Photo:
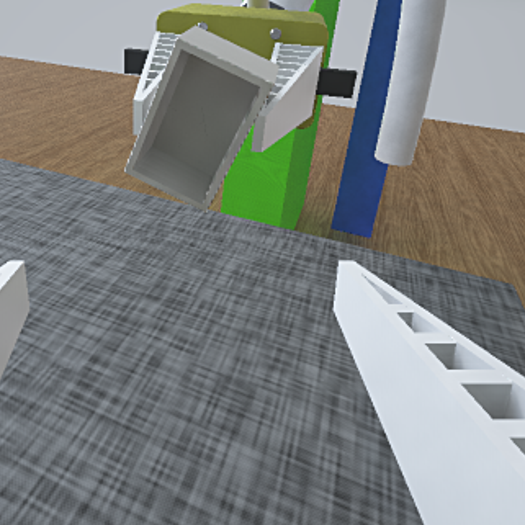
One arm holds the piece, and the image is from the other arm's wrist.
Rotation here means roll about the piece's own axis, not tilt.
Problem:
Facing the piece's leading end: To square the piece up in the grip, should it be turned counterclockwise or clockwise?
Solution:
counterclockwise
